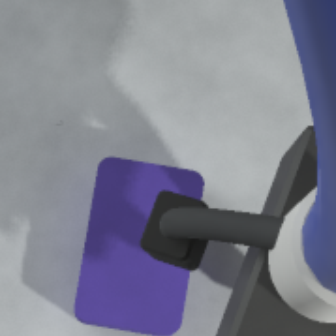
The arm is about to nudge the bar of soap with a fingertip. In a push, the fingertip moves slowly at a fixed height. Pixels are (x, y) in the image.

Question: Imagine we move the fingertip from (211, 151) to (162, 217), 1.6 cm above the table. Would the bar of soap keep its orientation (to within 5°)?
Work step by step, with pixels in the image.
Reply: In the image, it goes mostly down.
The center of mass is at (138, 248).
The push's line passes through the center of mass.
Pushing down, through the center of mass, slides it with almost no turn.
Answer: Yes.
